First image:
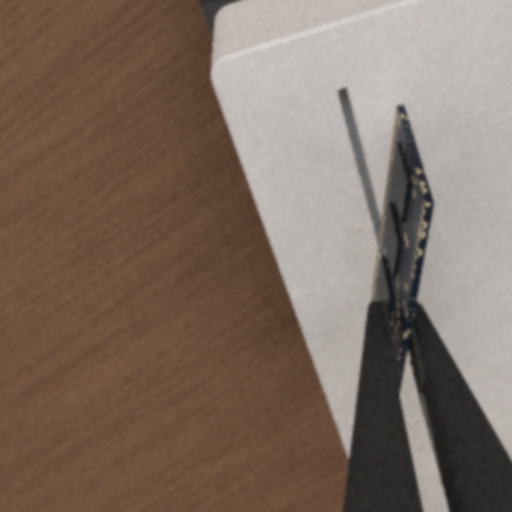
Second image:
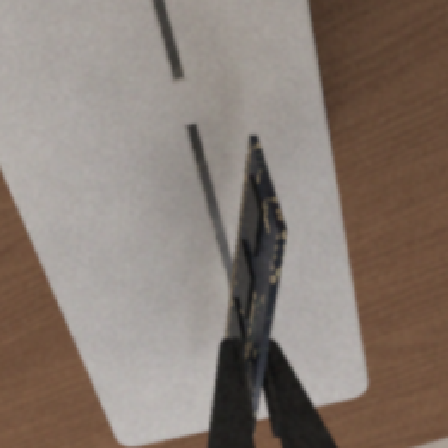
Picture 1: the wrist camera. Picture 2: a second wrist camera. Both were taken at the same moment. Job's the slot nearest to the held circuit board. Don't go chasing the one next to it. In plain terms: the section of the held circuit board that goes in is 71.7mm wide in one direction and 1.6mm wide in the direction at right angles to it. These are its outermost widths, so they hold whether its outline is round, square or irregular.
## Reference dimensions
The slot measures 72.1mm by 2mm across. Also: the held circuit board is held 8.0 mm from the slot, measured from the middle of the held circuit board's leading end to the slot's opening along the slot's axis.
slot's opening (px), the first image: [377, 225]
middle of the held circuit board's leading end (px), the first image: [381, 245]
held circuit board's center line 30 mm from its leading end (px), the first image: [399, 333]
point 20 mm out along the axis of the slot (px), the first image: [388, 276]
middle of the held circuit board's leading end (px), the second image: [233, 287]
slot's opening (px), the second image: [228, 266]
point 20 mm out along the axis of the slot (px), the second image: [240, 322]
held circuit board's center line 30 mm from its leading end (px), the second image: [252, 376]
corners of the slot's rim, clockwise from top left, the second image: [187, 131], [197, 128], [262, 375], [253, 377]
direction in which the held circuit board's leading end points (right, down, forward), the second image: [0.01, -0.63, 0.77]
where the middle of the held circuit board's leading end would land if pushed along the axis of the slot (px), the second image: [229, 265]
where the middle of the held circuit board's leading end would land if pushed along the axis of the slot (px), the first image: [377, 225]
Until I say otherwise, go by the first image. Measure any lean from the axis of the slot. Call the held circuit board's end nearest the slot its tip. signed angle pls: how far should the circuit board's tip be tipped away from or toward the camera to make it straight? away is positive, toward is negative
+2°
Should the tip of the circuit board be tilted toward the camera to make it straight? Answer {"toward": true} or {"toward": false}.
{"toward": false}
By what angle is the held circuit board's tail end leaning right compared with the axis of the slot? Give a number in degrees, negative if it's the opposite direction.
0
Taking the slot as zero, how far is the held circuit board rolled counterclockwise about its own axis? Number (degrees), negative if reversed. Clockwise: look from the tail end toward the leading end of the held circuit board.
-18
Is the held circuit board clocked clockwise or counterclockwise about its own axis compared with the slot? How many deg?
clockwise, 18°
